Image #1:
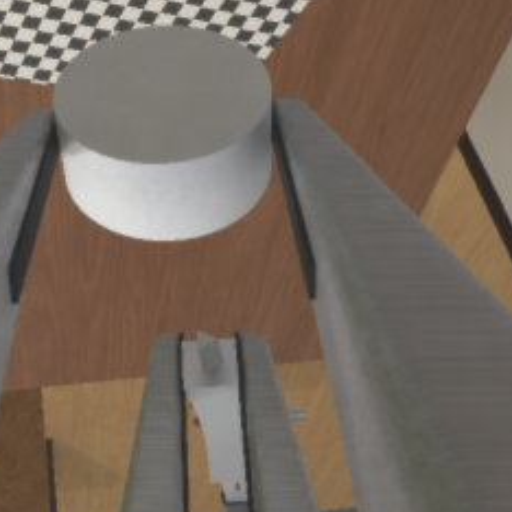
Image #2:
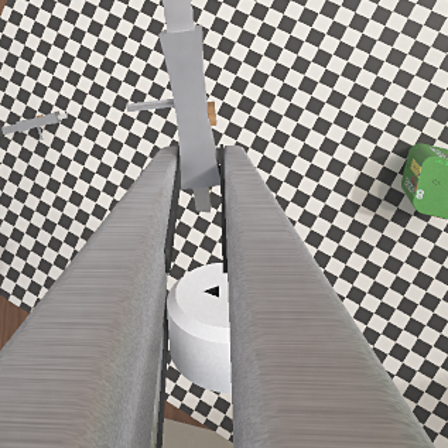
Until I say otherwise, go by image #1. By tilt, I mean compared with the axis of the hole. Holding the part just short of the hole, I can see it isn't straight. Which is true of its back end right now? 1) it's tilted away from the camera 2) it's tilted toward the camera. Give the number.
1
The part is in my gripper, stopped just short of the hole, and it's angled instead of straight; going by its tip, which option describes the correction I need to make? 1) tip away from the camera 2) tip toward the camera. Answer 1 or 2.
1
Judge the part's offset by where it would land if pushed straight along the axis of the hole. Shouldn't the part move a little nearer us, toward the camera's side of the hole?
No
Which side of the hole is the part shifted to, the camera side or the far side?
The camera side, 8.8 mm.
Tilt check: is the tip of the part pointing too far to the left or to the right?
left
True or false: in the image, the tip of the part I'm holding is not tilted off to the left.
False
